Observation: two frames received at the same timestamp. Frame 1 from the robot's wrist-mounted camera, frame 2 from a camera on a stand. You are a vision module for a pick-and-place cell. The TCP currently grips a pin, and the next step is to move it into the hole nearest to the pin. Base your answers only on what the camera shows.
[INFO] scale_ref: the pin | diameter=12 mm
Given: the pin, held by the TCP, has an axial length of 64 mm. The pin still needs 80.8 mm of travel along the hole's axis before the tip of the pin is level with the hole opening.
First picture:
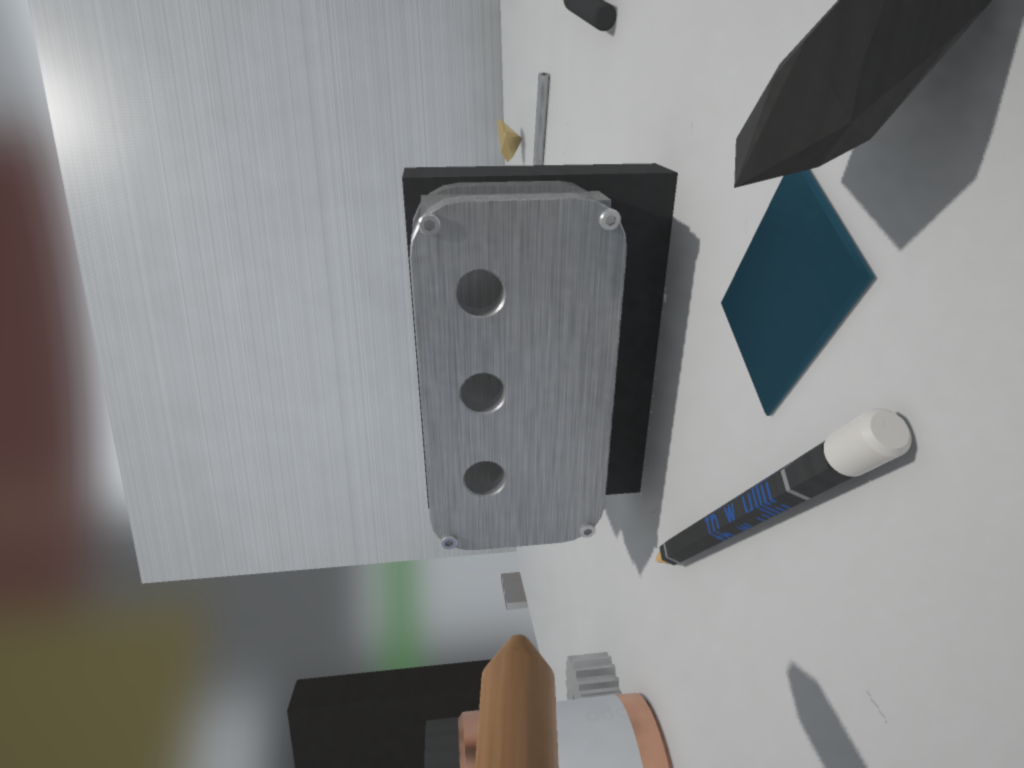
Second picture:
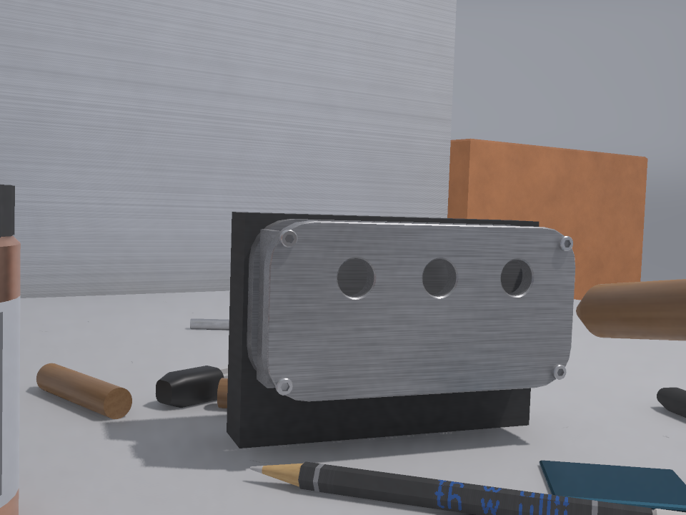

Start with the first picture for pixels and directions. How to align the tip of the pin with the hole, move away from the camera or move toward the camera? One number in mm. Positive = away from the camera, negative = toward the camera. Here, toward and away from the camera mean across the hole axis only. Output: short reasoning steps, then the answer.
The first picture: tip at (518, 642), hole at (482, 394)
The second picture: tip at (582, 311), hole at (440, 278)
Let g be the gap along the axis, d the offset away from the first picture's camera, and s the offset to the right in the first picture
s ≈ -0.9 mm
In the first picture it looks 43.5 mm out along the axis: 0.48 g + 0.88 d = 43.5
In the second picture it looks 33.6 mm out along the axis: 0.48 g - 0.84 d + 0.26 s = 33.6
Solving: g = 80.3 mm, d = 5.6 mm
Answer: -5.6
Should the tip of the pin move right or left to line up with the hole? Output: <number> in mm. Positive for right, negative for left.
0.9
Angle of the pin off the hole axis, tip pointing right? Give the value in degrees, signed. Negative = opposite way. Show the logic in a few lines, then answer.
Tip at (518, 642)
20 mm back along its center line: (517, 757)
If it were straight, that would be at (536, 755)
The difference has a component of 19.8 px left
At about 6.92 px/mm, that's 19.8 / 6.92 = 2.9 mm
Its back end leans asin(2.9 / 20) = 8° that way, so its tip points right
Answer: 8
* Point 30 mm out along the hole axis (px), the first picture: (492, 452)
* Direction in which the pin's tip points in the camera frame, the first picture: [0.02, -0.47, 0.88]
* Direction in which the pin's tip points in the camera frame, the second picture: [-0.35, 0.07, 0.93]
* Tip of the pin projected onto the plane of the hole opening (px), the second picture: (424, 277)
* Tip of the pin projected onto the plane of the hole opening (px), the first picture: (482, 411)
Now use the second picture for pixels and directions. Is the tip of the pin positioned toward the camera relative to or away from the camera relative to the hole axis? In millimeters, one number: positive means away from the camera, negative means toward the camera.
-5.8
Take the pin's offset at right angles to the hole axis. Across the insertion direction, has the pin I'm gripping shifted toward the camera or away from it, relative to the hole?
It has shifted toward the camera.
